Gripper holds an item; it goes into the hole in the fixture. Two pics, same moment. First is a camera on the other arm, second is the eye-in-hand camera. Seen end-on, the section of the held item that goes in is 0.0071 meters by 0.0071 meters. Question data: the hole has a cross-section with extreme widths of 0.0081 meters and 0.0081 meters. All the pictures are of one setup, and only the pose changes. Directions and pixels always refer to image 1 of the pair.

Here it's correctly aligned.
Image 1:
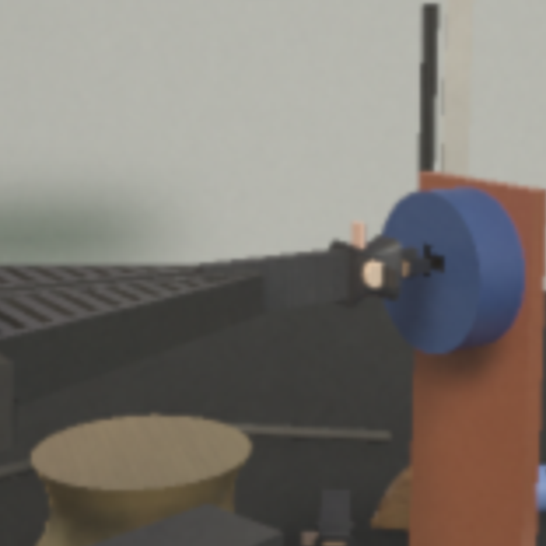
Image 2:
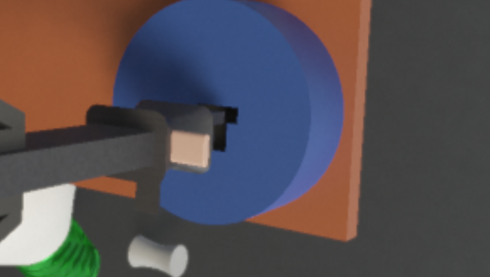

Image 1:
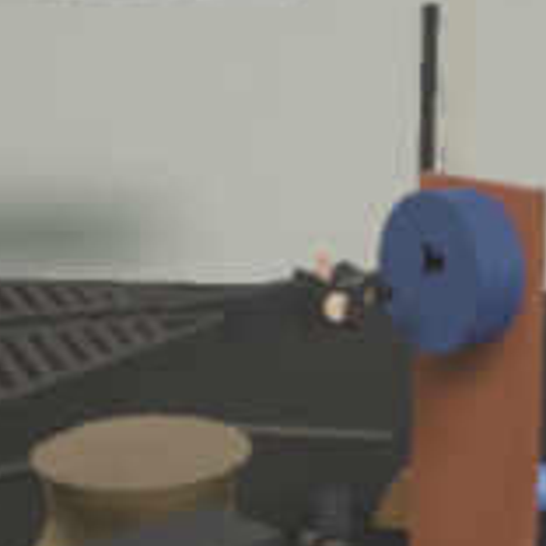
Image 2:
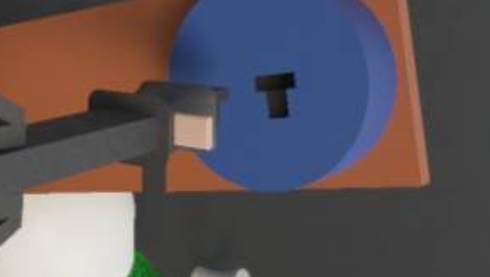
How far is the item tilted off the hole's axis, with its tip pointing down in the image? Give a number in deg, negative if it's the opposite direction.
-2
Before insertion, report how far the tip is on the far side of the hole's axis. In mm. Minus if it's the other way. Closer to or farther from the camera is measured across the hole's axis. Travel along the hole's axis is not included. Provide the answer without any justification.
+1
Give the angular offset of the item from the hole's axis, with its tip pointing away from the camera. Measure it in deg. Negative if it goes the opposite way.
+2
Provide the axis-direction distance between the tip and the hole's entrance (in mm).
15

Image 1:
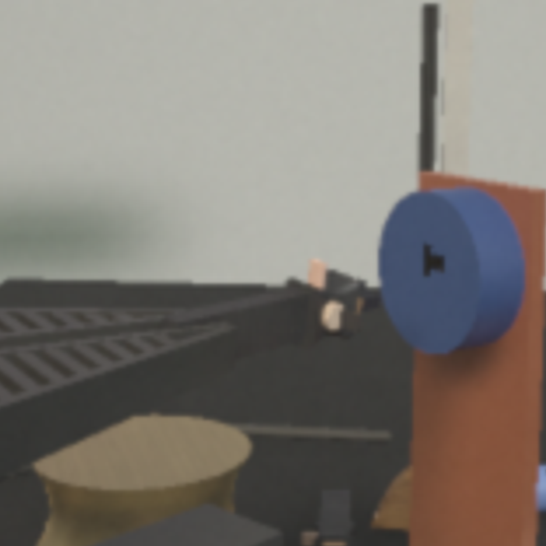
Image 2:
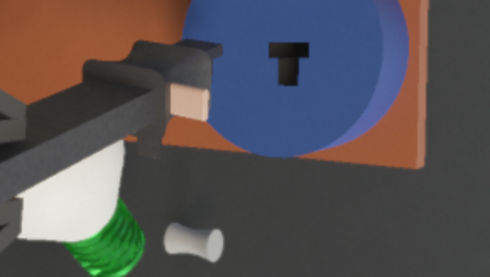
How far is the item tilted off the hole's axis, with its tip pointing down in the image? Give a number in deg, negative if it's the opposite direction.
-4
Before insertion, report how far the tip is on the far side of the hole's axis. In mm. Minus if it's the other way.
+2
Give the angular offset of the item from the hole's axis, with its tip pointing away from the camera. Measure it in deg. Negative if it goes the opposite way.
+12
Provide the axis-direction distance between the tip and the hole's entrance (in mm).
19

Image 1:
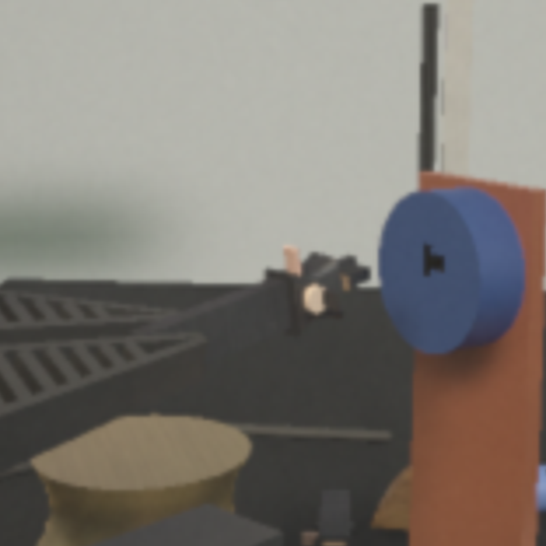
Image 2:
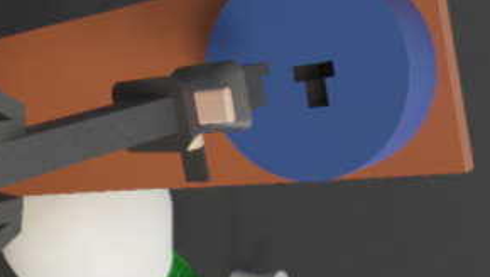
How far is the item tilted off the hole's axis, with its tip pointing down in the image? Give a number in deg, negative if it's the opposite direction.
-12
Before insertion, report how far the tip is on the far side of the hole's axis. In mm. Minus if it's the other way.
+2
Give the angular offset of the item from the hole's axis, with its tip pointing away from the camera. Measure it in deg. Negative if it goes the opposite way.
+3
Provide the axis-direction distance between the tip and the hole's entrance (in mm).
21

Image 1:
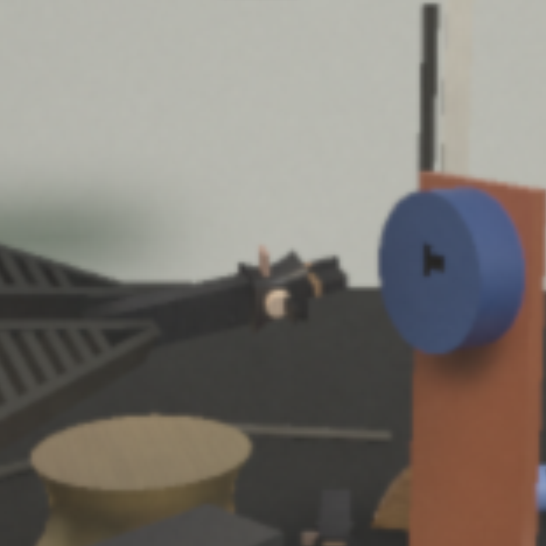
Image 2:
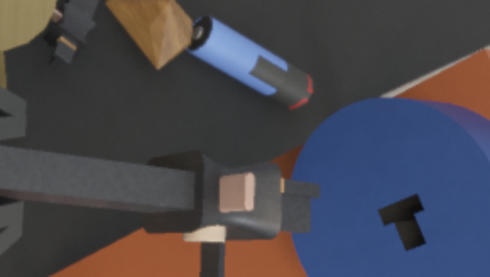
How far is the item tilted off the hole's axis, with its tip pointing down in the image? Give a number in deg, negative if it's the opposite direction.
-6
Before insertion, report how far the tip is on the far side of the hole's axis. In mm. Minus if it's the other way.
+5
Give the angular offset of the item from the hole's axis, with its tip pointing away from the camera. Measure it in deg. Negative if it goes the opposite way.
-13
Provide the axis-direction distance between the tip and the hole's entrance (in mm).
24

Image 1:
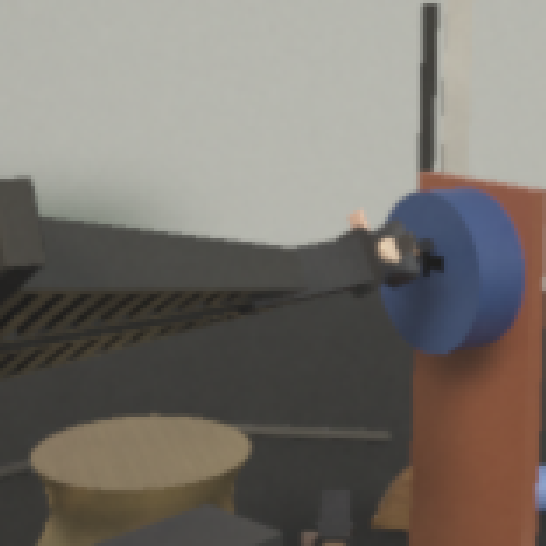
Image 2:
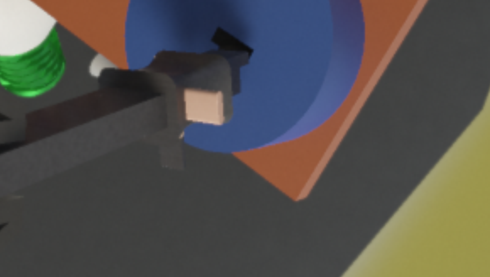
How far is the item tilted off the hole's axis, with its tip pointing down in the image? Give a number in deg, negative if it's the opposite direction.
-3
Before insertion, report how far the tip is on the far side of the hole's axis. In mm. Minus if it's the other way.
-1
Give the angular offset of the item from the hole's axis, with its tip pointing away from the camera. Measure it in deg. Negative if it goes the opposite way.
+12
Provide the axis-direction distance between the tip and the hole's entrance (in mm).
3
